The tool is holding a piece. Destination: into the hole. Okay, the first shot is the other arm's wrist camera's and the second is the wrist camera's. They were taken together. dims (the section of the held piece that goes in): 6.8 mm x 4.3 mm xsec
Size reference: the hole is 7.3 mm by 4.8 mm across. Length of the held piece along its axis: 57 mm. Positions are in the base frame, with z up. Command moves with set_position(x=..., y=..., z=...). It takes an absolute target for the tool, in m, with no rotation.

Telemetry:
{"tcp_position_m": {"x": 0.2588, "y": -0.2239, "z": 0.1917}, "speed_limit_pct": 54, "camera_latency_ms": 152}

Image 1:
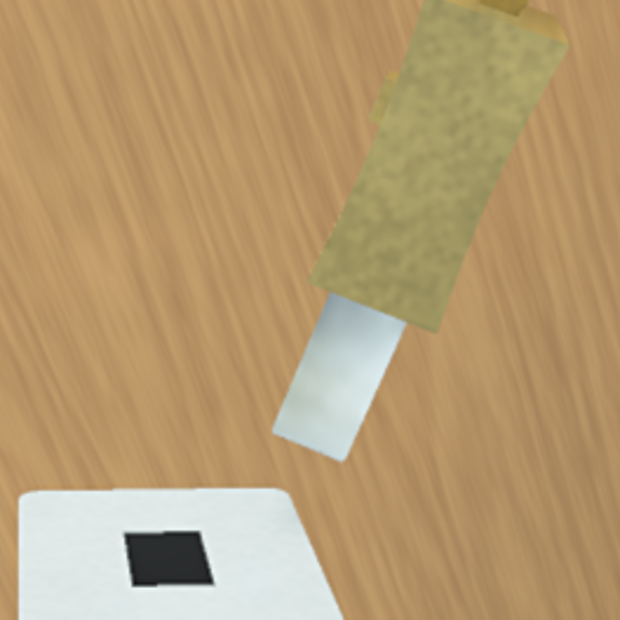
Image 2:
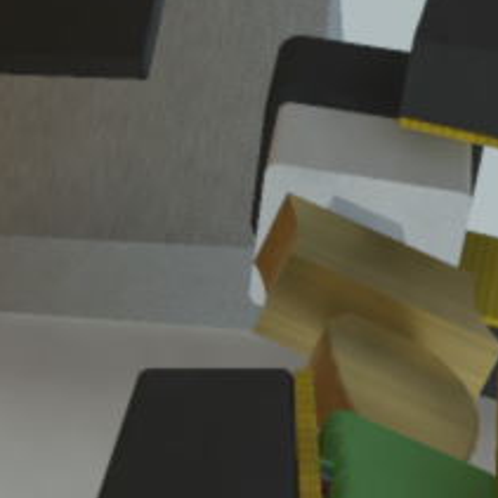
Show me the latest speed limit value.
54%
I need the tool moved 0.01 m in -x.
set_position(x=0.2488, y=-0.2239, z=0.1917)
